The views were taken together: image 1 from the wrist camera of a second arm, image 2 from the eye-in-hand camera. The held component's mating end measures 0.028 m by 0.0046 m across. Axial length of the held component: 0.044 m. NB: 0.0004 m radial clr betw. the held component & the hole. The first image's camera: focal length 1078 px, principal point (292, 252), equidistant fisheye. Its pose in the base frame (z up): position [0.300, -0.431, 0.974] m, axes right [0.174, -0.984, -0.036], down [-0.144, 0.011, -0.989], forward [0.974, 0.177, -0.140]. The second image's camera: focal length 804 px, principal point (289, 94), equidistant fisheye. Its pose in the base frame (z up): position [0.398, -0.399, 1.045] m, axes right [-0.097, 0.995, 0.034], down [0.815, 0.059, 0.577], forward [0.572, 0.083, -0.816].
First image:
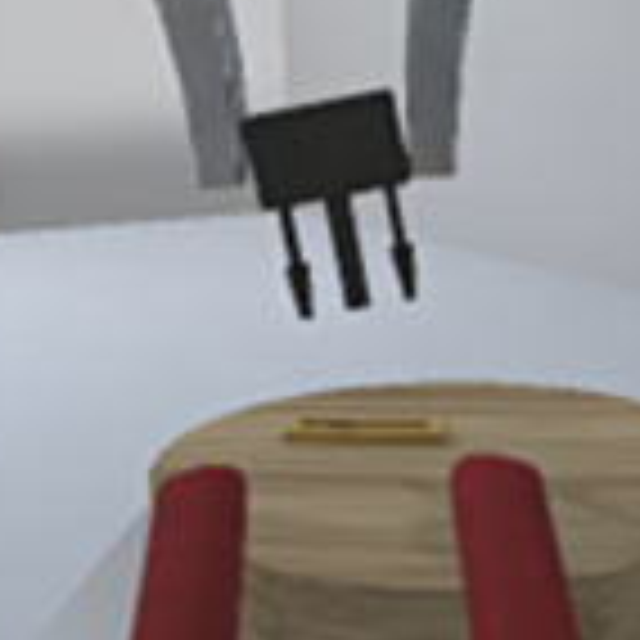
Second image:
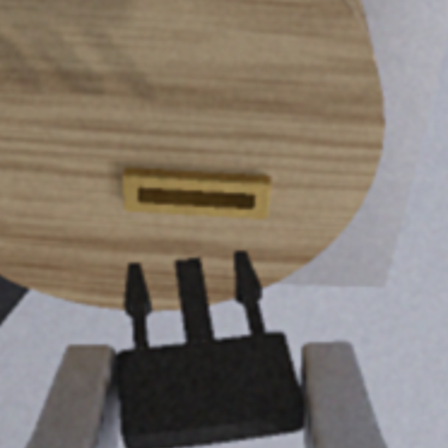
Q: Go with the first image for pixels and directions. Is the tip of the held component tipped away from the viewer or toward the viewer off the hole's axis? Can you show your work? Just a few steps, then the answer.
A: If it were straight, the held component would be seen about 79° from end-on
It's seen about 75° from end-on
Its tail end leans 79 - 75 = 4° toward the viewer, so its tip points away from the viewer
Final answer: Away

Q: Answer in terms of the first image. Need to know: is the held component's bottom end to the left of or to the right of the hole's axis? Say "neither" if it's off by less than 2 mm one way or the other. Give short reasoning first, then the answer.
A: Tip at (359, 307), hole at (363, 423)
Gap along the axis ≈ 28.0 mm
Pushed straight in, it lands at (362, 433)
Its miss has a component of 1.9 px to the left
Scale that way ≈ 4.52 px/mm
Offset = 1.9 / 4.52 = 0.4 mm
Final answer: neither

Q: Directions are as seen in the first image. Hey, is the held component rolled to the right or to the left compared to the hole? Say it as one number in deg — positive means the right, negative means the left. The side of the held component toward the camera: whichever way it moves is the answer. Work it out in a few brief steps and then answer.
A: Across its tip, its midline runs from (301, 318) to (417, 296)
Matched to the hole, that would run from (301, 316) to (417, 298)
So it's rolled about 5° to the right
Final answer: 5

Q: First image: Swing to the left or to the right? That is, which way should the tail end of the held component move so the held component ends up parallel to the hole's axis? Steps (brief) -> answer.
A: Tip at (359, 307)
30 mm back along its center line: (331, 170)
If it were straight, that would be at (355, 166)
The difference has a component of 24.0 px to the left
At about 4.8 px/mm, that's 24.0 / 4.8 = 5.0 mm
Its tail end leans asin(5.0 / 30) = 10° that way, so its tip points to the right
Final answer: Right

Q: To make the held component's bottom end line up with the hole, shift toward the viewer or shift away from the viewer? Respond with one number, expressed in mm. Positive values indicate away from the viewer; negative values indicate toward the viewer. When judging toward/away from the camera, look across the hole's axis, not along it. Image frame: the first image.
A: 6.7

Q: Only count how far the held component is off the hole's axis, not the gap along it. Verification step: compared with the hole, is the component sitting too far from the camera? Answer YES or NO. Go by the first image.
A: NO
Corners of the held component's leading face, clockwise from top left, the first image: (302, 315), (417, 294), (417, 299), (300, 321)
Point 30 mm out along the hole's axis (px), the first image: (360, 292)
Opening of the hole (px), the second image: (196, 198)
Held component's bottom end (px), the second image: (188, 264)
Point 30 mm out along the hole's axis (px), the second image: (188, 292)
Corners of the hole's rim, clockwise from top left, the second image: (136, 186), (256, 193), (254, 209), (137, 203)
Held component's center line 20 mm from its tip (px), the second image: (198, 333)
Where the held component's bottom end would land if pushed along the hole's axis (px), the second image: (195, 177)

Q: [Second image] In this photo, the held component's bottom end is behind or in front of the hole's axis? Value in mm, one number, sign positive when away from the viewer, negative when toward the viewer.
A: -6.7

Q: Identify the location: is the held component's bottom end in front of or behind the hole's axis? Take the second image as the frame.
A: In front
